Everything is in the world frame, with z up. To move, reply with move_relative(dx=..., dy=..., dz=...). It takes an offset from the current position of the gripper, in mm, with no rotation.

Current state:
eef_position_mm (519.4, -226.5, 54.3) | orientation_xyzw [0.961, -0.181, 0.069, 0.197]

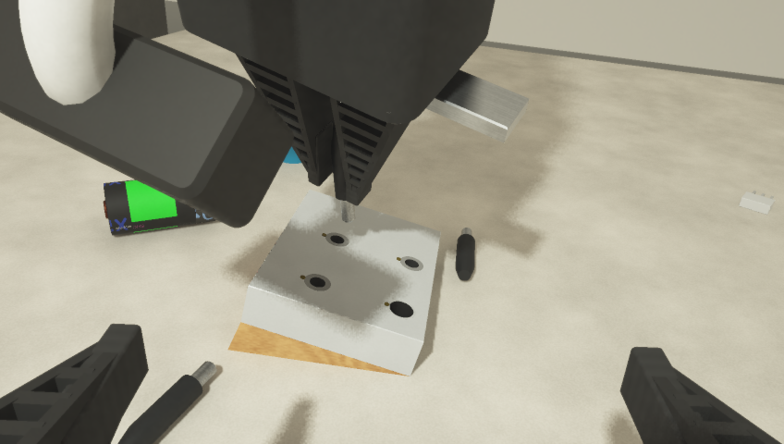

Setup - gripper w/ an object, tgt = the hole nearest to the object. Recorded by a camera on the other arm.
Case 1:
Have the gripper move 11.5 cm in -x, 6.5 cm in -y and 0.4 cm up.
move_relative(dx=-115.0, dy=-65.0, dz=4.0)
